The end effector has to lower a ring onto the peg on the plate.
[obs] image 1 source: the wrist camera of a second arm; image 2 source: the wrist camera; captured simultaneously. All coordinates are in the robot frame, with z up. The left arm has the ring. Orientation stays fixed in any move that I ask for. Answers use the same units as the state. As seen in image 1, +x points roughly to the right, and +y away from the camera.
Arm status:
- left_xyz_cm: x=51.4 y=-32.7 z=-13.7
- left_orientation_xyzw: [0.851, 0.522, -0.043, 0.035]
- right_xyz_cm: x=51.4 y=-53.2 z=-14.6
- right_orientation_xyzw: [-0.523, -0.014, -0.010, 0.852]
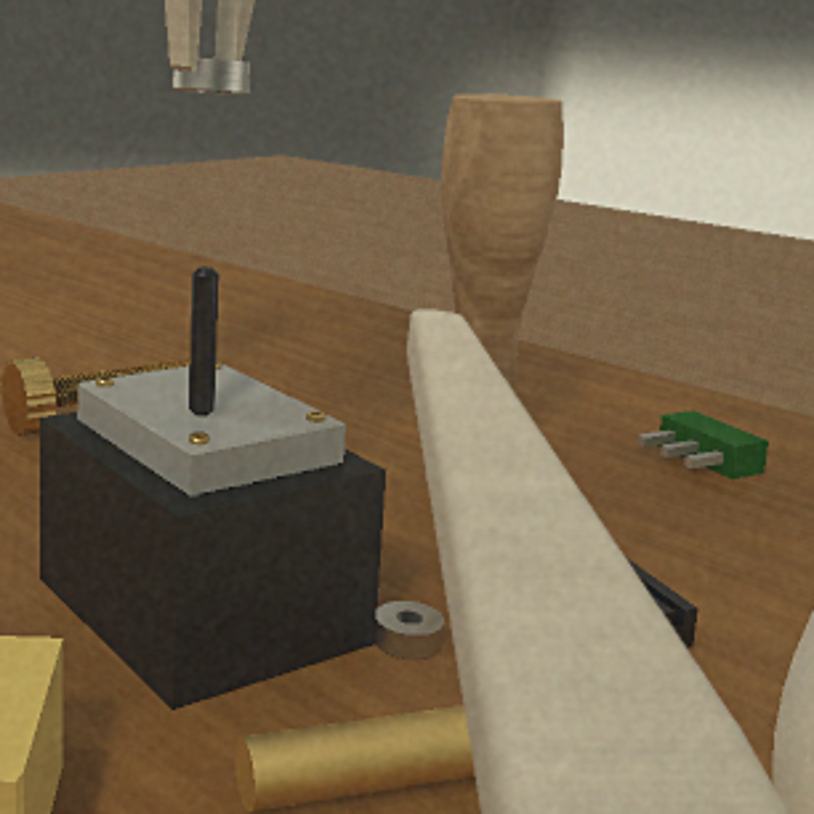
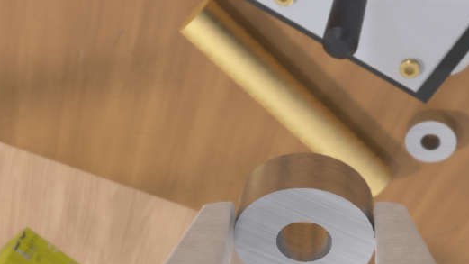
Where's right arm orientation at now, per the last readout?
[-0.523, -0.014, -0.010, 0.852]

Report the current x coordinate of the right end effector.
51.4 cm
